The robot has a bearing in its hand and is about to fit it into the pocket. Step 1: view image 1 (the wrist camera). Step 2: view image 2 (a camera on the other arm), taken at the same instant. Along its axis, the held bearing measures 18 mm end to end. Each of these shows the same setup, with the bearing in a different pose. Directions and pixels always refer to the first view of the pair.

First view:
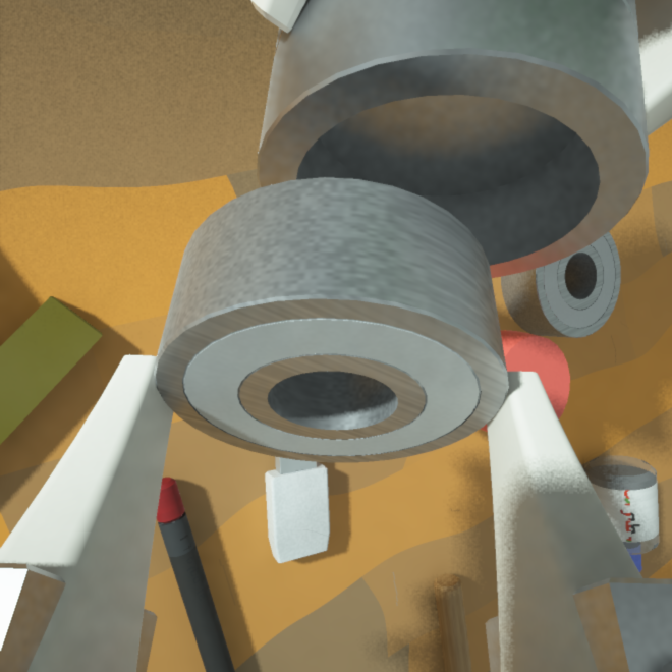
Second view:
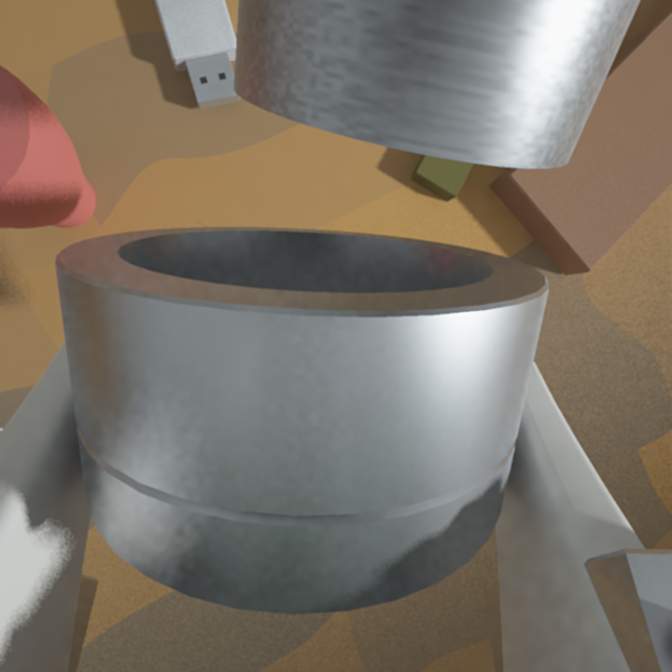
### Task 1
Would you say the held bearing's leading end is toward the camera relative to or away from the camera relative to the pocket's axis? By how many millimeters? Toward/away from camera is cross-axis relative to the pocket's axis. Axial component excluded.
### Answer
toward, 0.4 mm

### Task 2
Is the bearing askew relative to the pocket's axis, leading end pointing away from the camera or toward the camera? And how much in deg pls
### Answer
away, 16 degrees

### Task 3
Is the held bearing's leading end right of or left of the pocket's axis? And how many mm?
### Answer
left, 15.2 mm

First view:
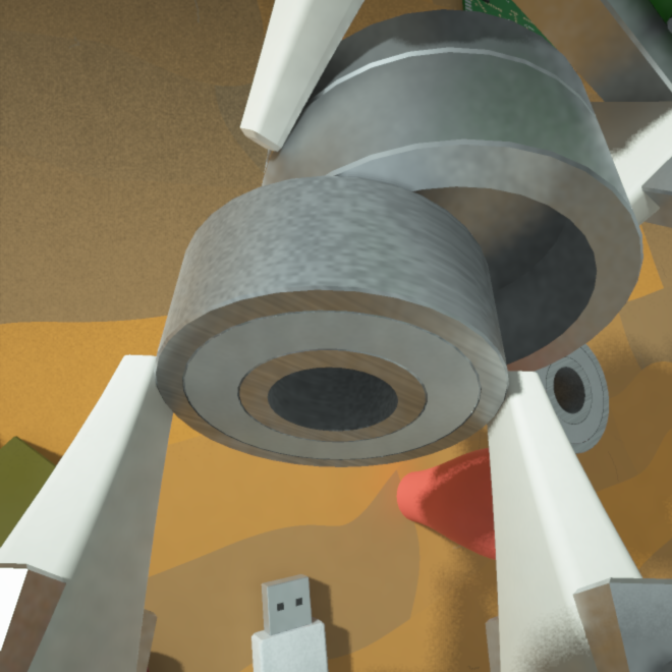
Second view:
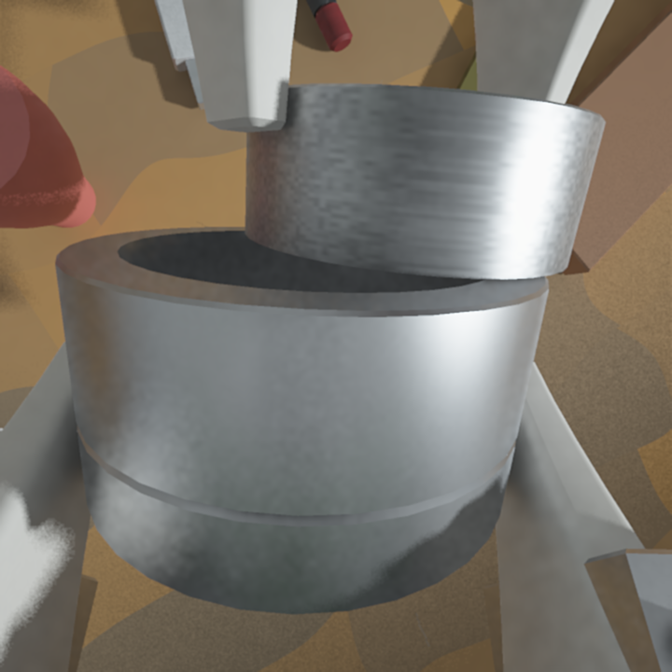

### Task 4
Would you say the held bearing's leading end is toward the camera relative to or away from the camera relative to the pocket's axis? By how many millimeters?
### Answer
toward, 3.1 mm

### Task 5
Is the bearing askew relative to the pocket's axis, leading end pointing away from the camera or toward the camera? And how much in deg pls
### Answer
away, 2 degrees

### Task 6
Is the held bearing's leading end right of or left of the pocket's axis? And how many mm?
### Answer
left, 15.7 mm

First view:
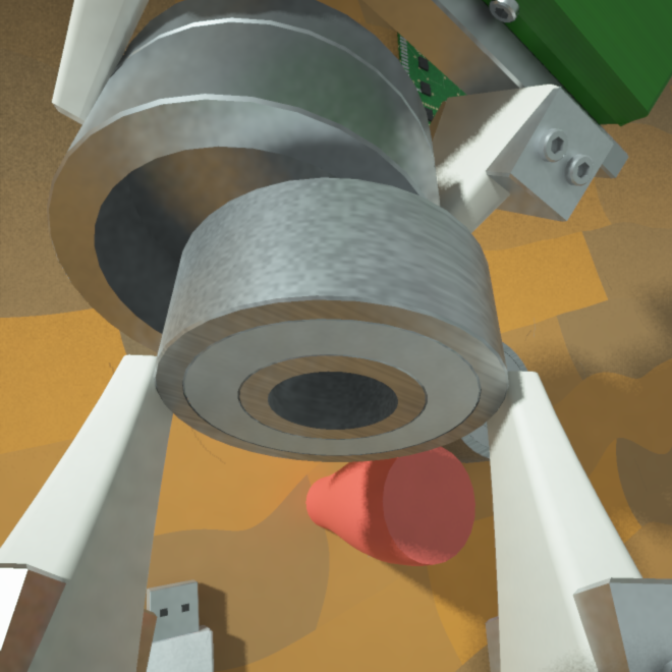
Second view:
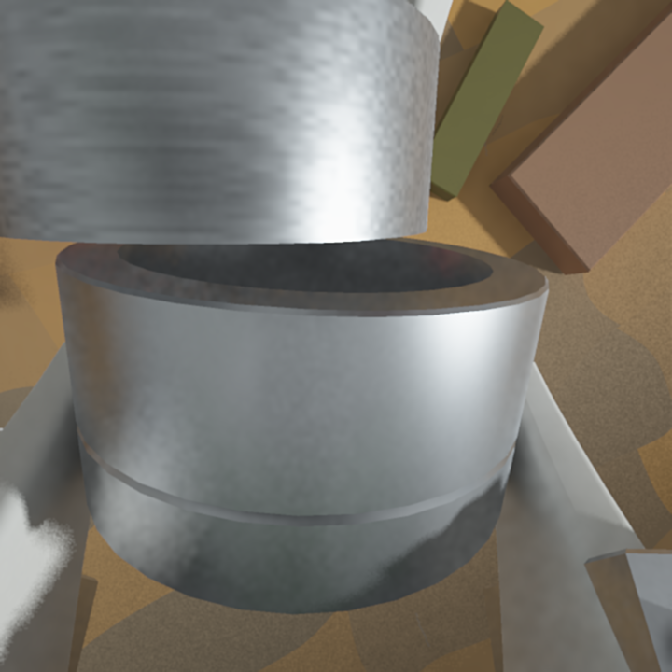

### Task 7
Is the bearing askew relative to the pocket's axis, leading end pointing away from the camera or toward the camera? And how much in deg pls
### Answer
toward, 3 degrees

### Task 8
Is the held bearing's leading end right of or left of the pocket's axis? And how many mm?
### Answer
right, 12.6 mm

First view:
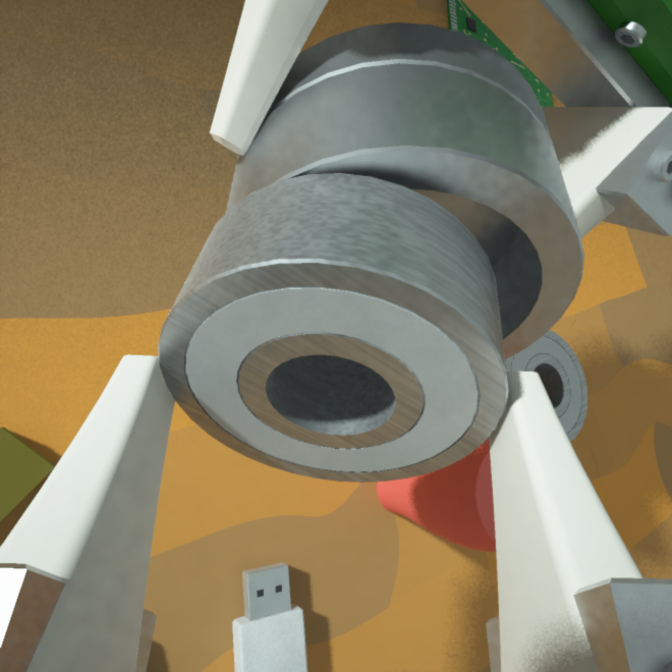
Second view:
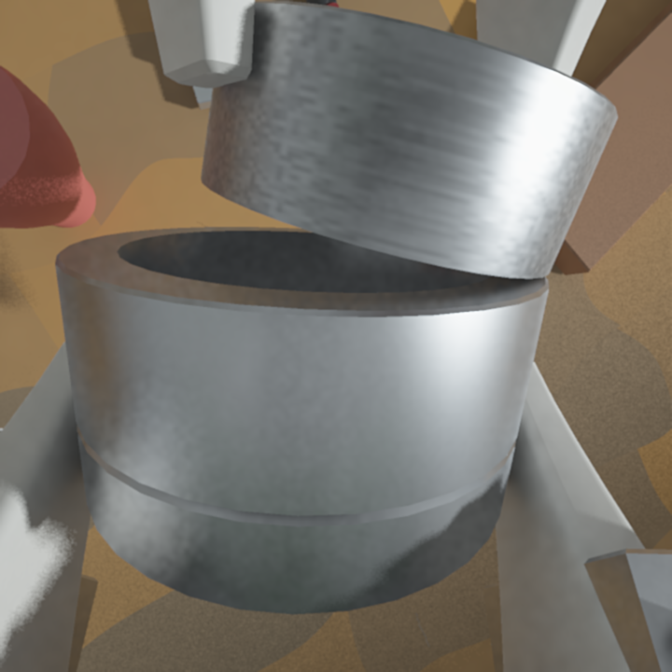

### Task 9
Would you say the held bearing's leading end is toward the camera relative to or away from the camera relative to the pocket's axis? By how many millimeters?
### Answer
toward, 4.0 mm

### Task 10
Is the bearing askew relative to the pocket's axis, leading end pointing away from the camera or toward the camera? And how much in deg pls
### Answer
away, 10 degrees

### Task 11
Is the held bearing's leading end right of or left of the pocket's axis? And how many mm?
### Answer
left, 8.1 mm
